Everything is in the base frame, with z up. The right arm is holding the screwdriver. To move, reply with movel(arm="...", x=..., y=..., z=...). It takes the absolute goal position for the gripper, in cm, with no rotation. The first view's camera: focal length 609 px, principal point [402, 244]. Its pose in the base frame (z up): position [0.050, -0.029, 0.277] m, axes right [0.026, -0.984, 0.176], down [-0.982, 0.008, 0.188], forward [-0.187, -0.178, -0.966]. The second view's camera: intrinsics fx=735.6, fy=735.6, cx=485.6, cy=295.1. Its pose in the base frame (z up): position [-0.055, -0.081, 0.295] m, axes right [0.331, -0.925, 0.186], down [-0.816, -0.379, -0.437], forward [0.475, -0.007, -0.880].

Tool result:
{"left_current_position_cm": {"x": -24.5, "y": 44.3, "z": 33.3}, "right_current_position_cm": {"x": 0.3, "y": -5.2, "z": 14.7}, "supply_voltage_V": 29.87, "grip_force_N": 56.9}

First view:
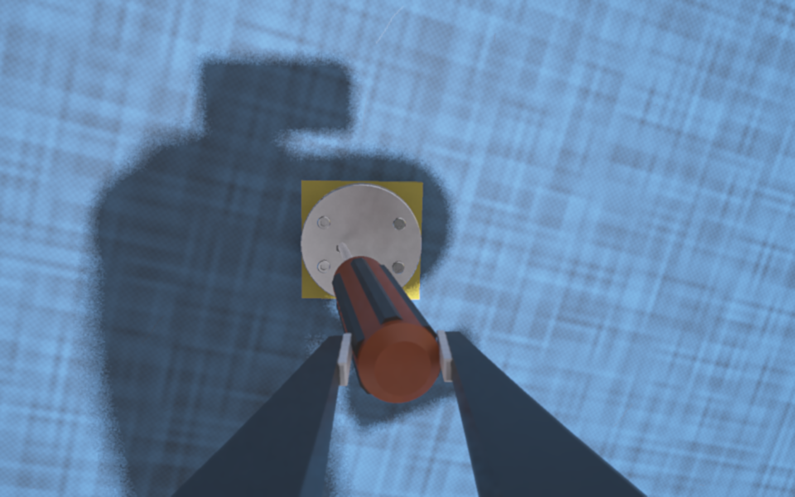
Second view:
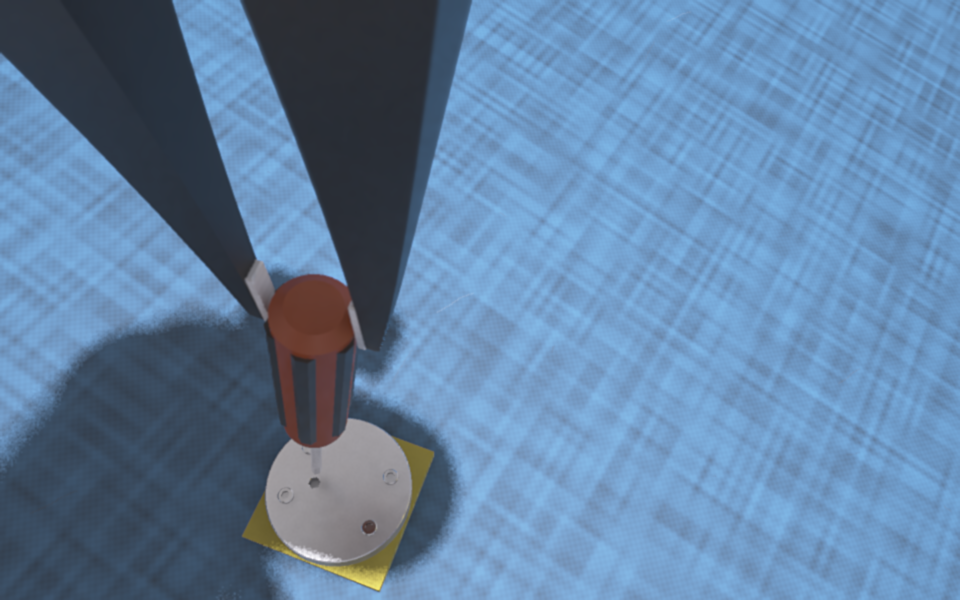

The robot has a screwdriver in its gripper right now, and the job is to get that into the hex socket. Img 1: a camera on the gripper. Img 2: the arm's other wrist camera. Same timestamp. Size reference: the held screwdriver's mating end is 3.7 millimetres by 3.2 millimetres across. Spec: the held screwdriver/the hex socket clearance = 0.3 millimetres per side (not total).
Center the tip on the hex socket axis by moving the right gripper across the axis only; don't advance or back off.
movel(arm="right", x=0.0, y=-5.1, z=14.7)
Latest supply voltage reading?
29.87 V
